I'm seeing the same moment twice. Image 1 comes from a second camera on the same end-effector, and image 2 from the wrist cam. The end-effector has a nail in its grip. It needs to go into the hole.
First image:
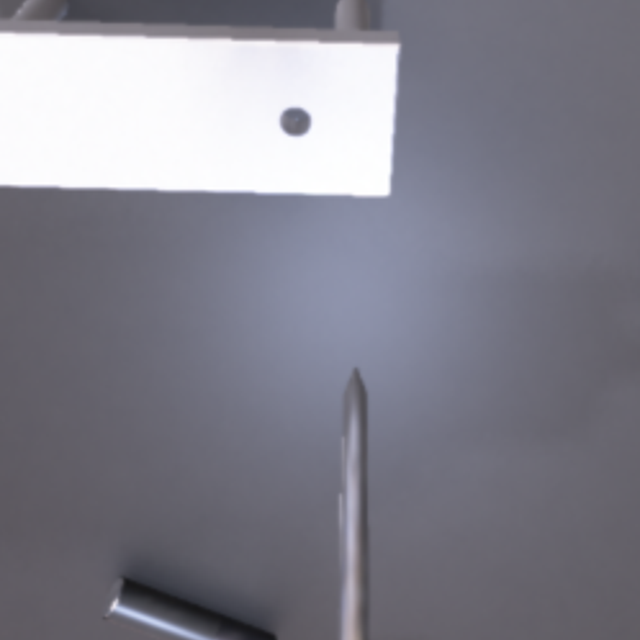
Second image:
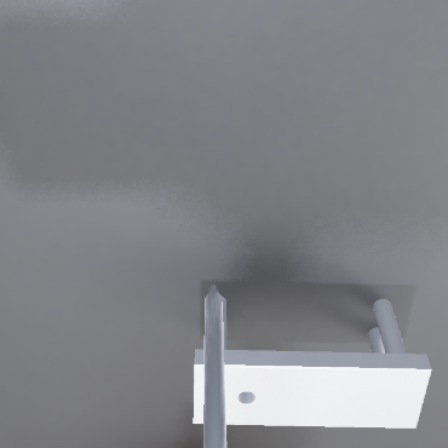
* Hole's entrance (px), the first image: (295, 122)
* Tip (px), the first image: (355, 368)
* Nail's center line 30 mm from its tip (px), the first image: (354, 544)
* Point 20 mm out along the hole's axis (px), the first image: (286, 202)
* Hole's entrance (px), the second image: (246, 397)
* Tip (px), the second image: (213, 284)
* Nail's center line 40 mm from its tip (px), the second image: (214, 431)
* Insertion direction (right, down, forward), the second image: [0.00, -0.51, 0.86]
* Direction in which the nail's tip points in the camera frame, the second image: [-0.01, -0.41, 0.91]
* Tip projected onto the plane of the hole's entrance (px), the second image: (213, 273)
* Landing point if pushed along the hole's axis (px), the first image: (355, 352)
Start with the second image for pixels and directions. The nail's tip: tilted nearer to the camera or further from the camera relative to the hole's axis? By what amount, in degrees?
Further, 6.8 degrees
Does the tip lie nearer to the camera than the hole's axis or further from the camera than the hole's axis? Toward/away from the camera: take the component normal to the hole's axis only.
Nearer
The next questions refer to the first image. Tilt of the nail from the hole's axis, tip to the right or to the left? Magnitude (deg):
Right, 0.4 degrees
